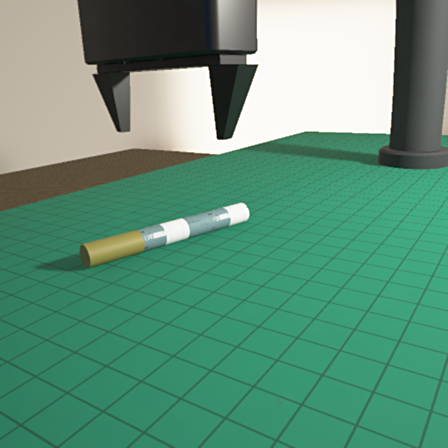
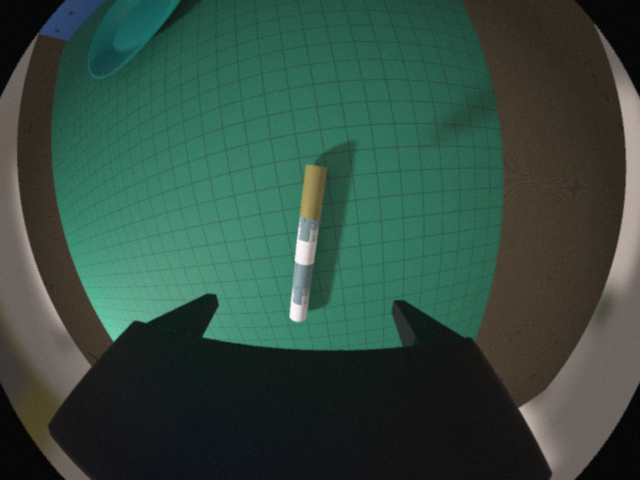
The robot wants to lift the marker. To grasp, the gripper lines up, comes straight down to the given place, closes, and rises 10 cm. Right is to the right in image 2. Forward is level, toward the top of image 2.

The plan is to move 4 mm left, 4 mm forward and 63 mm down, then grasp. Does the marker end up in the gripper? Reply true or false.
false

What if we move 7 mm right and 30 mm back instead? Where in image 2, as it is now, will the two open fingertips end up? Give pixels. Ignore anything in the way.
(237, 337) and (393, 342)

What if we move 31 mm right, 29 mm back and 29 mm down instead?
(280, 312) and (413, 311)
